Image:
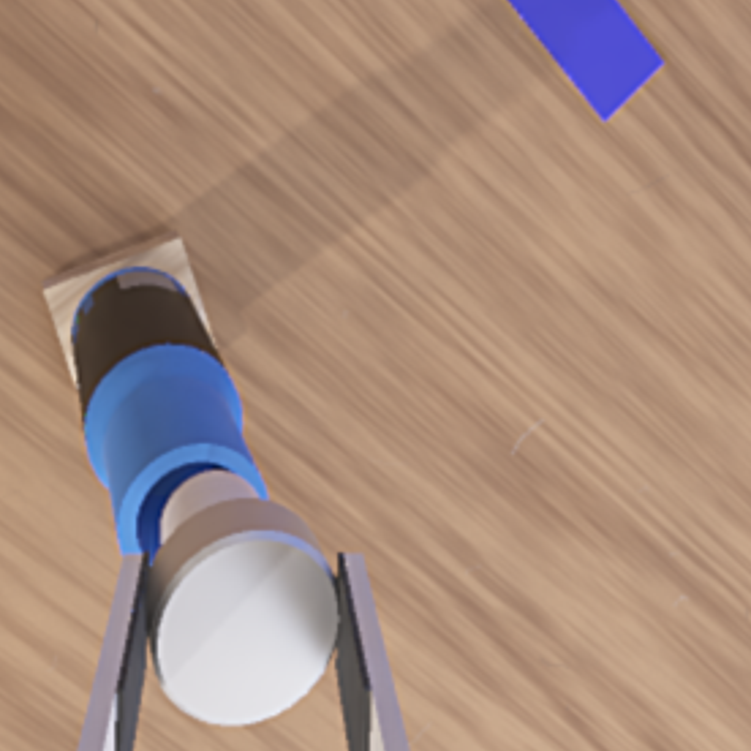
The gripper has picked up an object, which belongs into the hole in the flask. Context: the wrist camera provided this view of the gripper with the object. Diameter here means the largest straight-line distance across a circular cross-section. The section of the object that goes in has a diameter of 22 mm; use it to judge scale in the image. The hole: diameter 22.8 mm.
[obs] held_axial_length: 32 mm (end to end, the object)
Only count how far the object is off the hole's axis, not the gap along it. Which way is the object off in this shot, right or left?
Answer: It's off to the right.
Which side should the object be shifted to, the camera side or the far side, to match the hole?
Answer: The far side, 3.4 mm.
